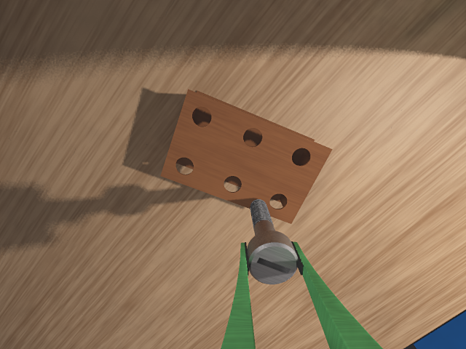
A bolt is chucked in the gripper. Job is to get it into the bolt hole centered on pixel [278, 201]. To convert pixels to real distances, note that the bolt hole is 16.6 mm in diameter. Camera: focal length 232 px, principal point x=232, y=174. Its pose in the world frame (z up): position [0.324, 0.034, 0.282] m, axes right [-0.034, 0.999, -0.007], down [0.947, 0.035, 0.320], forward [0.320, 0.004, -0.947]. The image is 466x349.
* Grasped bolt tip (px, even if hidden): x=258, y=206
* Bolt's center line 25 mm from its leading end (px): x=261, y=219
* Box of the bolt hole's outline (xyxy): [269, 193, 287, 209]
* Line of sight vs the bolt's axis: 26 degrees
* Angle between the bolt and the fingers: 0 degrees
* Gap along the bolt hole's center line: 3 mm
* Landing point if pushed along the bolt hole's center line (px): x=257, y=205
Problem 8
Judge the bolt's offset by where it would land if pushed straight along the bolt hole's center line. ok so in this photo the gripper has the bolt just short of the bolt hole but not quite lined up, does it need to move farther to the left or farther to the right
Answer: farther to the right
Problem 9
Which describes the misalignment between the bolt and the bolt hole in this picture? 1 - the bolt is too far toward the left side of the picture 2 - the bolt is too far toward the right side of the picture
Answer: 1
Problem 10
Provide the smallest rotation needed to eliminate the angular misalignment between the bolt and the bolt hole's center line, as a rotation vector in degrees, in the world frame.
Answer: [1, 1, 0]
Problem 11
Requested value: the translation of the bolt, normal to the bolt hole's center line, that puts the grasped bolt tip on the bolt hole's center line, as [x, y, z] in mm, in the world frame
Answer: [-4.2, 19.2, 0.0]
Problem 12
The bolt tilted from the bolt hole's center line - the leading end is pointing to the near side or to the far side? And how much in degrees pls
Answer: 1 degree to the far side
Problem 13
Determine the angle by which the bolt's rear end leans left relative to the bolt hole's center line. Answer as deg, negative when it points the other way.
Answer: -1
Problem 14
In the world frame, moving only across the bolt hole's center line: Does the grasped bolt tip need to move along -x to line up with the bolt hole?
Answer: Yes
